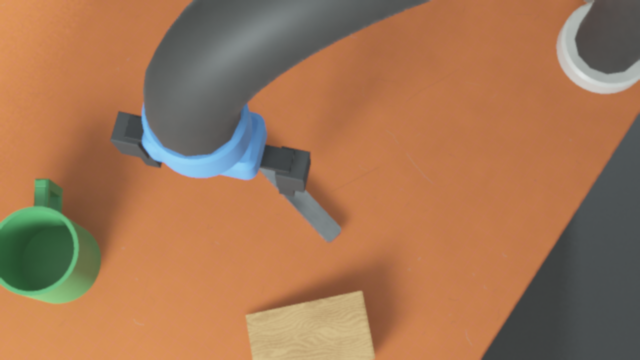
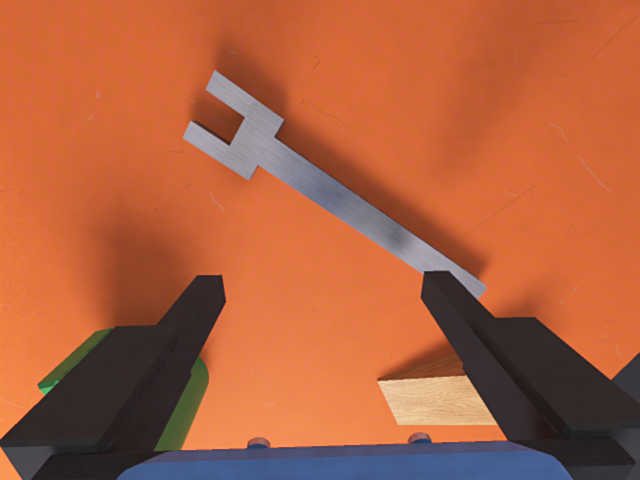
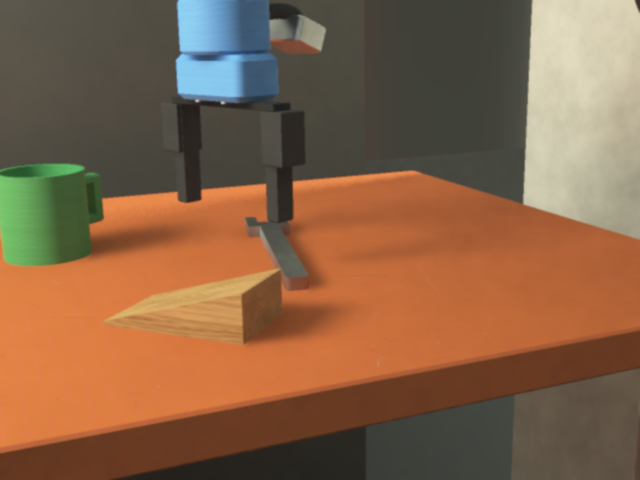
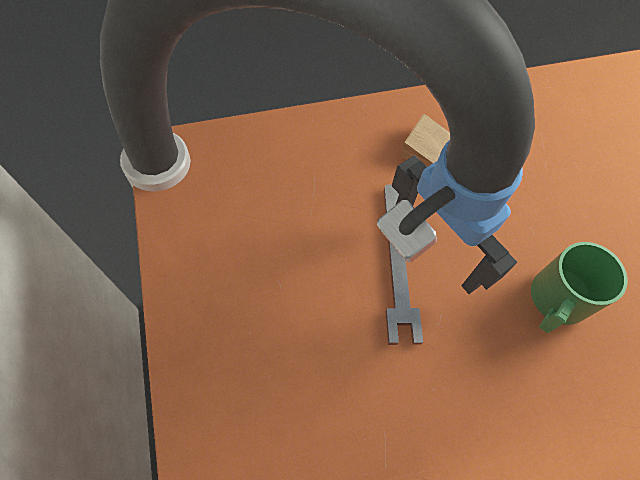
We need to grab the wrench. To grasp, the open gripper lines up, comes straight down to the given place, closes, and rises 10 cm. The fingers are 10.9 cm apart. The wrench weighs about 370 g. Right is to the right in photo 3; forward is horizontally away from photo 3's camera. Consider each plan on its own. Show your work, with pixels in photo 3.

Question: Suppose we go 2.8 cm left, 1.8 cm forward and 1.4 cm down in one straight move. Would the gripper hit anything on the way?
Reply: Path of the gripper's tip: (232, 210) to (203, 222)
Height above the table: 4.1 cm to 2.7 cm
Nothing is in the way.
Answer: No

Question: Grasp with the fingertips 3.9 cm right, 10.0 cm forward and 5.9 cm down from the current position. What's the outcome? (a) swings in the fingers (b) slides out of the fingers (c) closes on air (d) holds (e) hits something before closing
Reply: Open fingertips: (248, 237) and (323, 255)
Their height above the table: -1.8 cm
Way in: a finger hits the table at (329, 237).
Answer: e

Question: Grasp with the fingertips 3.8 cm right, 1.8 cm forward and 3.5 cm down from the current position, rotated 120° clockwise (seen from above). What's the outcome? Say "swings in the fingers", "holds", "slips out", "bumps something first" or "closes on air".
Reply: Open fingertips: (218, 249) and (337, 239)
Their height above the table: 0.6 cm
Way in: clear.
The fingers overlap it by 0.5 cm from their tips.
Width at the pads: 1.9 cm
Once gripped, the pads press on it head-on.
Weight: about 370 g
Center of mass: (277, 245), 0.2 cm horizontally from the middle of where it's gripped
The pads can hold that.
Answer: holds

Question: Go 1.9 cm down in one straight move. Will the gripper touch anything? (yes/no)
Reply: Path of the gripper's tip: (232, 210) to (233, 232)
Height above the table: 4.1 cm to 2.2 cm
Nothing is in the way.
Answer: no

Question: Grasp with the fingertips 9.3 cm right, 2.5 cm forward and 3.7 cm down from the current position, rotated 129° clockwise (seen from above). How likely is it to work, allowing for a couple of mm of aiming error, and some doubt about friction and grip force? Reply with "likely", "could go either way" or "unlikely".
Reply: Open fingertips: (279, 245) and (399, 240)
Their height above the table: 0.4 cm
Way in: a finger hits the wrench at (277, 237).
Answer: unlikely
